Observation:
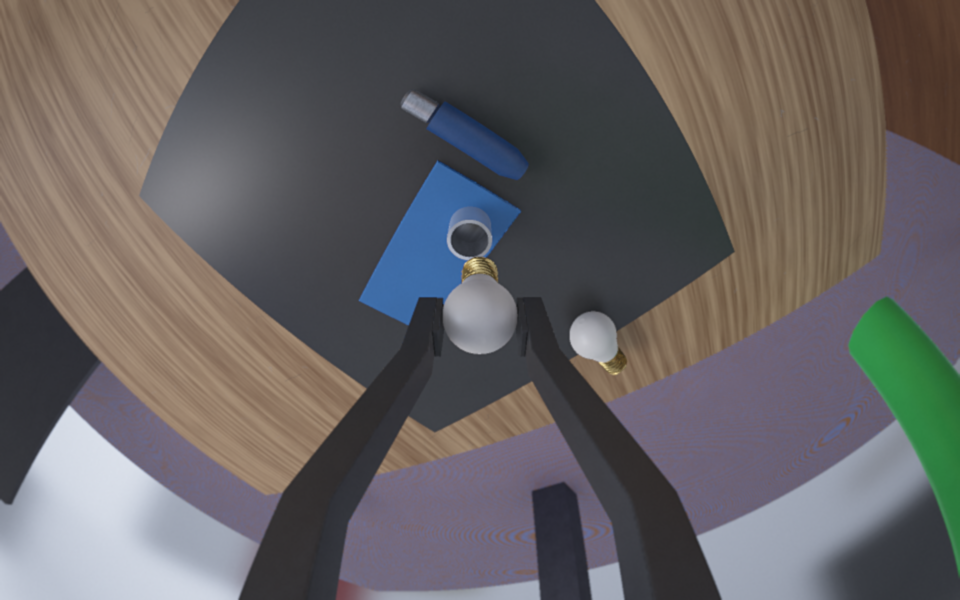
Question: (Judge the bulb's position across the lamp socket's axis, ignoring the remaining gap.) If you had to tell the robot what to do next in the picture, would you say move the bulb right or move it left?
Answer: I'd say move it left.
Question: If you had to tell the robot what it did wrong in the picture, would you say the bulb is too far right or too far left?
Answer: I'd say it's too far right.
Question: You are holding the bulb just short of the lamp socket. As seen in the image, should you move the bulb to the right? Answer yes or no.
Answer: No
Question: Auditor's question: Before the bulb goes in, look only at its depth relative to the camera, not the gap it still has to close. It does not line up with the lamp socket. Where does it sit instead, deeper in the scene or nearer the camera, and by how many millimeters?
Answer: Deeper in the scene, 8.0 mm
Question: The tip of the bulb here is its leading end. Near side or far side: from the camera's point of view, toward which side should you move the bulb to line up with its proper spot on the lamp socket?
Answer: Near side
